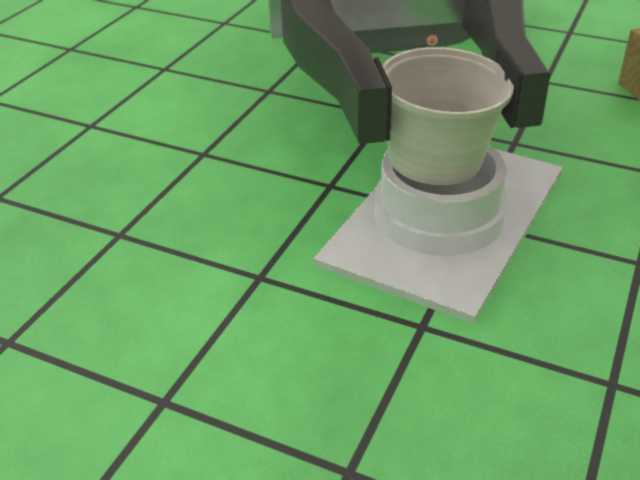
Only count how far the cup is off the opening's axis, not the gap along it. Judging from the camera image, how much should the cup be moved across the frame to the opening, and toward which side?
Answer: 3.2 mm toward the right
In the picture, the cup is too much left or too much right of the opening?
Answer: Too much left
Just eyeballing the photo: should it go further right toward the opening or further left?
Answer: It should go further right.
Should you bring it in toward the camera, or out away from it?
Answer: In toward the camera
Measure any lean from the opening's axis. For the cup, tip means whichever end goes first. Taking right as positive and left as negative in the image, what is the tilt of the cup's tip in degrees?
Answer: -3°
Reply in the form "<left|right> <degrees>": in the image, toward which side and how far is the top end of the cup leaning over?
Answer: right 3
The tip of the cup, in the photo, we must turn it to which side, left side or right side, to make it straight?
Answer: right
